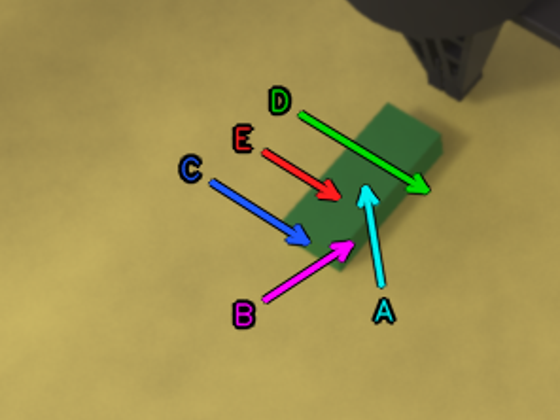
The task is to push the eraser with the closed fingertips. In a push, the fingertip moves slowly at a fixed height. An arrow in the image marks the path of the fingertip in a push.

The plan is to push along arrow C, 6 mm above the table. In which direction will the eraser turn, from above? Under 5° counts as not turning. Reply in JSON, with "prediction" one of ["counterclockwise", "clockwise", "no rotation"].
{"prediction": "counterclockwise"}
